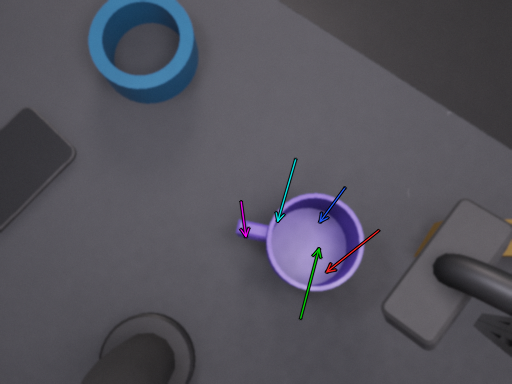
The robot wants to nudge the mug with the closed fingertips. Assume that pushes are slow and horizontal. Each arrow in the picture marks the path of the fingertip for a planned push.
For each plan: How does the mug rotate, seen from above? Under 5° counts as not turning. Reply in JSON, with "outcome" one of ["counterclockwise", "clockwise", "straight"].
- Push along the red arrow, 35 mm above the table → {"outcome": "clockwise"}
